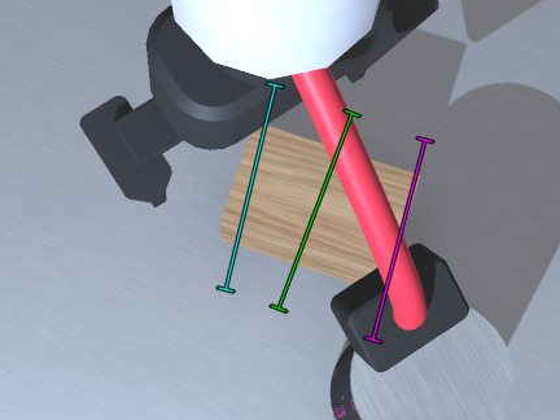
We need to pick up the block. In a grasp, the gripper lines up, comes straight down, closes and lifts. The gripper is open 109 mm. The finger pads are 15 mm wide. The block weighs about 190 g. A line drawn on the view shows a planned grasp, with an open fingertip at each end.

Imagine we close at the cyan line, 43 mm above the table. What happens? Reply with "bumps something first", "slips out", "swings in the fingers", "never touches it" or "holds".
holds
